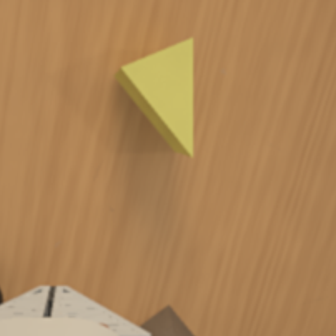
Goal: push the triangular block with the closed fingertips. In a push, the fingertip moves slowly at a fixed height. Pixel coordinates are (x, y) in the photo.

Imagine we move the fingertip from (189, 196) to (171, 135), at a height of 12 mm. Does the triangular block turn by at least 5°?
No.
